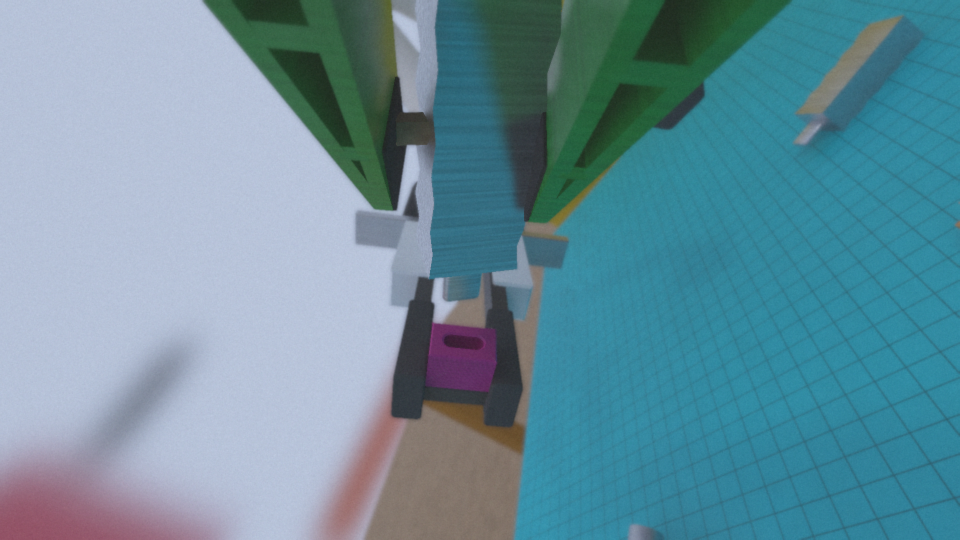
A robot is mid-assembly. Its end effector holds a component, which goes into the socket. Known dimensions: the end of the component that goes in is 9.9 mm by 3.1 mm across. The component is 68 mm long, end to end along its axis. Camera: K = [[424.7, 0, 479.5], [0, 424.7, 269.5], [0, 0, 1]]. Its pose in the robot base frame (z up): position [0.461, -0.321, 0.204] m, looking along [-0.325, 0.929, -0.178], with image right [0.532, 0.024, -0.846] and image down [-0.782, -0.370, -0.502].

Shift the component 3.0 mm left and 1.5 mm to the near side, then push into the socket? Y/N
No. That move goes the wrong way. Tilt the component's back end 4° right and 4° to the near side, pivoting on its tip. Twist it 17° clockwise, as seen from its back end. Move the component 3.0 mm right and 1.5 mm to the near side. Then push it straight in.
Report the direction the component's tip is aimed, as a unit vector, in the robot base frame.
[-0.86, 0.28, -0.43]
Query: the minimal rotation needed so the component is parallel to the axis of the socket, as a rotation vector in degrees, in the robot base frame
[3, 3, -3]
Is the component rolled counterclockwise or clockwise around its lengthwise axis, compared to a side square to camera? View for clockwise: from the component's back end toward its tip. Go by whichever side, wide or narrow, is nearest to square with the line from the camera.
counterclockwise
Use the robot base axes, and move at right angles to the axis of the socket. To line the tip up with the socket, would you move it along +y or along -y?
-y
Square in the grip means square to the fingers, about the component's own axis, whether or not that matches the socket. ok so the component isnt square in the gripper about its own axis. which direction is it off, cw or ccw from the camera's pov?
ccw
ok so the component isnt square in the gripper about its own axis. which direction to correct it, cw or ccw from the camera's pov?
cw
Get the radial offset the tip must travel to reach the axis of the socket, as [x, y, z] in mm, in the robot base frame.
[0.6, -1.5, -2.9]
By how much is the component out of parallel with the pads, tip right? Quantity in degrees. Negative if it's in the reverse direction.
0
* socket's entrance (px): (464, 341)
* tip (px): (460, 296)
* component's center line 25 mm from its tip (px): (468, 212)
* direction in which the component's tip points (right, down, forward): [-0.09, 0.79, 0.61]
